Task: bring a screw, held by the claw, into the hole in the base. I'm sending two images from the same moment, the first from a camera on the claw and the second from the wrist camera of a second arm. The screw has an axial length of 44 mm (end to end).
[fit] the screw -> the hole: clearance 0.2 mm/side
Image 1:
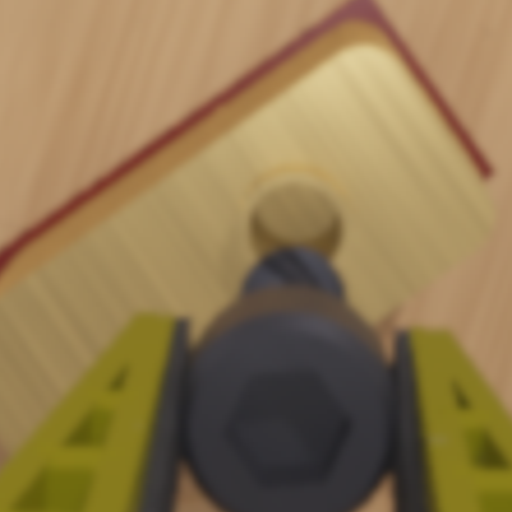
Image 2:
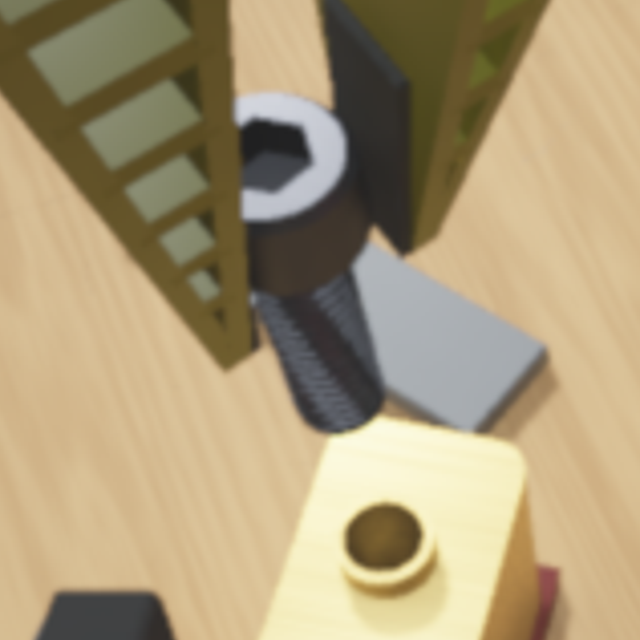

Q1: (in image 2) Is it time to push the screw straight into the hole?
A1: Yes. It's lined up and straight, so slide it straight in.
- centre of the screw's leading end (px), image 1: (293, 299)
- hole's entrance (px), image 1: (295, 230)
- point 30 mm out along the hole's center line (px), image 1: (293, 283)
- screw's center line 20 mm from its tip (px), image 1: (291, 349)
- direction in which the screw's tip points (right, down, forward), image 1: [0.03, 0.00, 1.00]
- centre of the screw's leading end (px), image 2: (340, 399)
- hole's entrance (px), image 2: (383, 537)
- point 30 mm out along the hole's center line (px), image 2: (348, 428)
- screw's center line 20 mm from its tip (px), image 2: (310, 302)
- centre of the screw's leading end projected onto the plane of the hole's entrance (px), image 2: (384, 537)
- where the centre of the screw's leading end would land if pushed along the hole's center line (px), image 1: (296, 230)
